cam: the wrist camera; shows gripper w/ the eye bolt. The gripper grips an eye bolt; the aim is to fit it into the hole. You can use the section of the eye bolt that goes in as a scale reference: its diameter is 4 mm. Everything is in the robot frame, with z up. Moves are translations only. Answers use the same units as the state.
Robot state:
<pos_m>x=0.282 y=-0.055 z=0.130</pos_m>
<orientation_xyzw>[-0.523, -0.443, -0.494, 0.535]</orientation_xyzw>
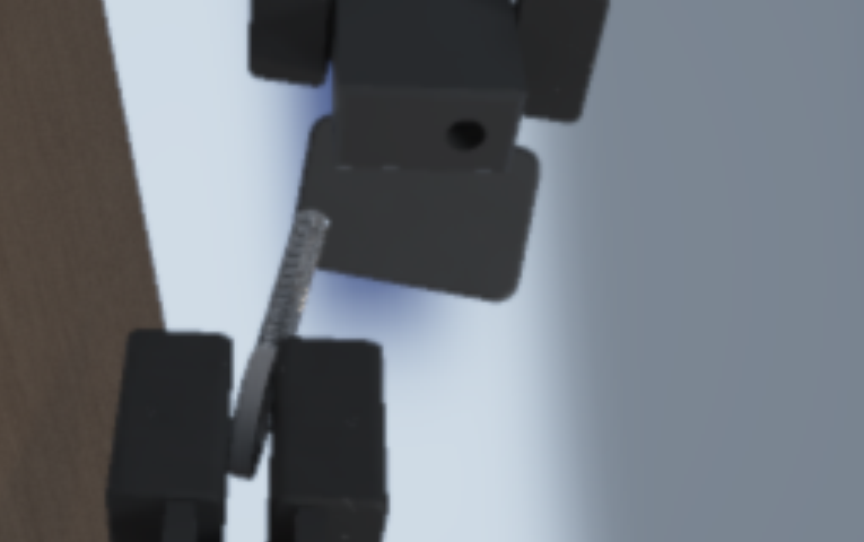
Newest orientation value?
[-0.523, -0.443, -0.494, 0.535]

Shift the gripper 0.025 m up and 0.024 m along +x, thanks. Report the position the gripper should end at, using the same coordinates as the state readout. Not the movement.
x=0.306 y=-0.055 z=0.155
